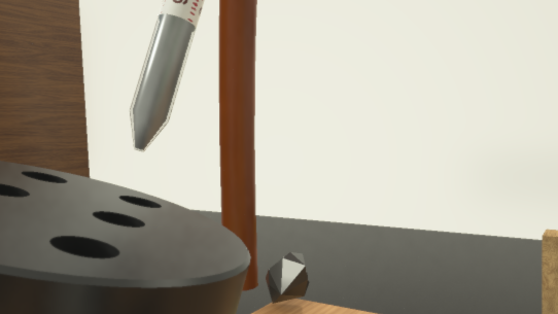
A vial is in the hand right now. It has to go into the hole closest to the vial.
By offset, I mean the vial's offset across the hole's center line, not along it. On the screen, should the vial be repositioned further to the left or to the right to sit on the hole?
It should be repositioned further to the right.
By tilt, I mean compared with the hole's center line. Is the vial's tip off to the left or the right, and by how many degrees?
The left, 2°
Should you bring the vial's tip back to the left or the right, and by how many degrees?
The right, 2°
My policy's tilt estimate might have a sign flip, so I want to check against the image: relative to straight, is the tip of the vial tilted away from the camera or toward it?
The tip is tilted toward the camera.
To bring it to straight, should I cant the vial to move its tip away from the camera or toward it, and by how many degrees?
Tip away from the camera, 10°
